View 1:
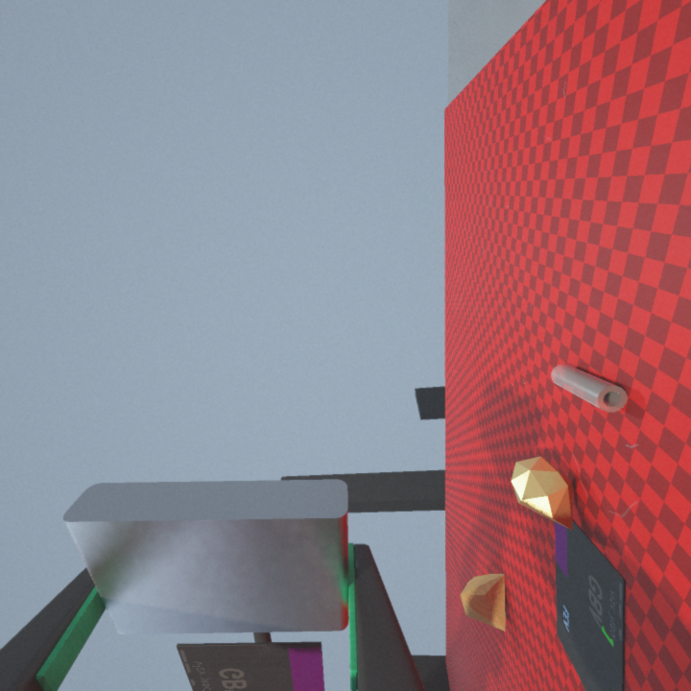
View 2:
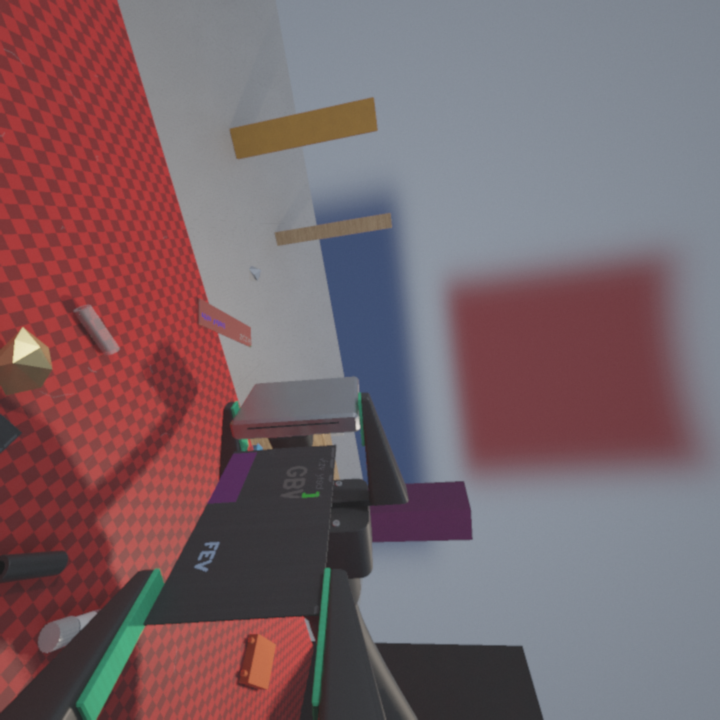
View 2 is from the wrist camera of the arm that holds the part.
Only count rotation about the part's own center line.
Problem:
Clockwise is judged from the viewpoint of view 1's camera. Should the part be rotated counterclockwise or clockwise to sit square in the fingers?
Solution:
Counterclockwise
